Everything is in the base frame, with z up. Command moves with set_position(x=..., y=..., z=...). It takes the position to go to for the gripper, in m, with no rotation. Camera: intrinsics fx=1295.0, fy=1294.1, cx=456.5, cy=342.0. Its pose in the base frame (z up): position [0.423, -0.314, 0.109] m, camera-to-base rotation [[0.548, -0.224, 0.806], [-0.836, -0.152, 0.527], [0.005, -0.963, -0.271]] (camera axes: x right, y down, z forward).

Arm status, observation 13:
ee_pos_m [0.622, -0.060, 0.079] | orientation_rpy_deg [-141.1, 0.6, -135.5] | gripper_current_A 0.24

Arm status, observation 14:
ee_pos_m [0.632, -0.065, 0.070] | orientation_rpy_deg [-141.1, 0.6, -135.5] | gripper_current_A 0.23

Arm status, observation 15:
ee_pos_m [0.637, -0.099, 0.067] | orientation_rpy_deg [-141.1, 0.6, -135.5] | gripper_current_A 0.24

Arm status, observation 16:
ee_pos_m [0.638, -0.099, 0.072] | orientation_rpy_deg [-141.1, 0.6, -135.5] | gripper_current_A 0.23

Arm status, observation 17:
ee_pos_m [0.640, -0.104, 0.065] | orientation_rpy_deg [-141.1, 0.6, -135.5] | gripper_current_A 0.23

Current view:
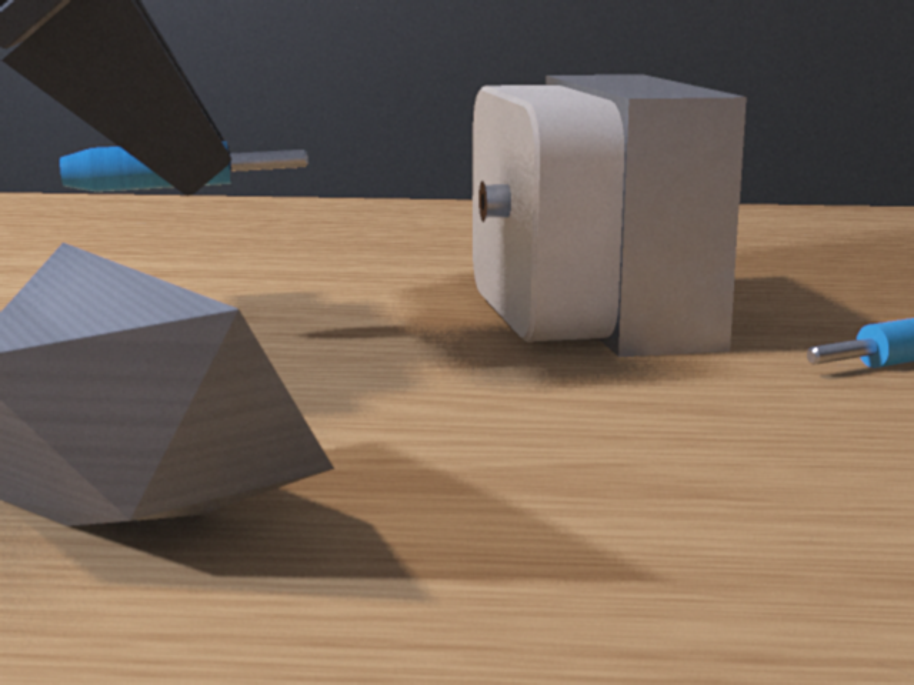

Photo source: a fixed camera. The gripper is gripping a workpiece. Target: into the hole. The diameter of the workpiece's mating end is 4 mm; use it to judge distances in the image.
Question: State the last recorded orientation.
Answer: [-141.1, 0.6, -135.5]
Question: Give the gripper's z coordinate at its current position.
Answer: 0.065
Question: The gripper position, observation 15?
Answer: [0.637, -0.099, 0.067]
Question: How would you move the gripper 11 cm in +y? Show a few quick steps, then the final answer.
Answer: Now at [0.640, -0.104, 0.065]
Move by [0.000, 0.110, 0.000]
x: 0.640 + 0.000 = 0.640
y: -0.104 + 0.110 = 0.006
z: 0.065 + 0.000 = 0.065
Answer: set_position(x=0.640, y=0.006, z=0.065)
